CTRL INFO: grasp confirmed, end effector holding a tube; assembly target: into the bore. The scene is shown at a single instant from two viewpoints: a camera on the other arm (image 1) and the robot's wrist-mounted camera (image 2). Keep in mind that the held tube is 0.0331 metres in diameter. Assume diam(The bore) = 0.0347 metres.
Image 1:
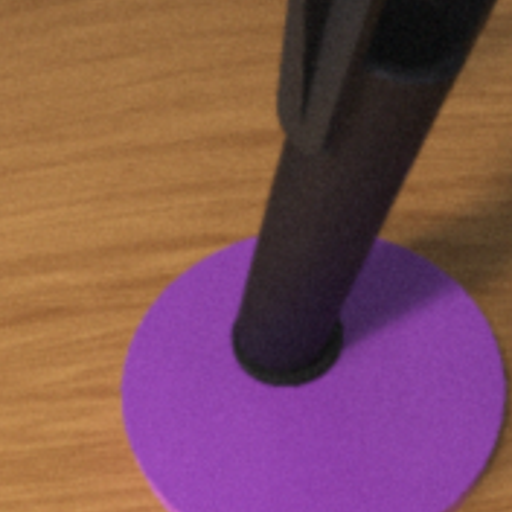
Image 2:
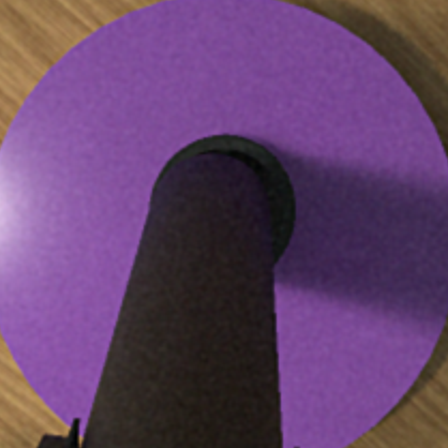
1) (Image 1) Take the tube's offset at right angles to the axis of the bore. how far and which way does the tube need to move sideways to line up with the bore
2 mm right
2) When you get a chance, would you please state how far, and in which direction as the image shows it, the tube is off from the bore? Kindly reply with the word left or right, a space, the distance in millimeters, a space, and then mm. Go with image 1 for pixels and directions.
left 2 mm
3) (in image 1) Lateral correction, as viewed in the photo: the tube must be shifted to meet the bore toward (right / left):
Right
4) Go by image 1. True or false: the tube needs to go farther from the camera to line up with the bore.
True
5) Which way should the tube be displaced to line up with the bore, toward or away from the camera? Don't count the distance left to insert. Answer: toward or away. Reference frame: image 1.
away
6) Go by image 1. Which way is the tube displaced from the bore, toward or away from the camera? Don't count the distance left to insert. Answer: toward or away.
toward
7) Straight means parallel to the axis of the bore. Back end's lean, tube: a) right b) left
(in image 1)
a
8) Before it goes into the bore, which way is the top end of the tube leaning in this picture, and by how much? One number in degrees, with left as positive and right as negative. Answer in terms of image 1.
-13°
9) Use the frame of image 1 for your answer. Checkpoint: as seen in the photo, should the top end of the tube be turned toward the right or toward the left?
left
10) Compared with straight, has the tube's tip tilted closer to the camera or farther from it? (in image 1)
Farther from the camera.
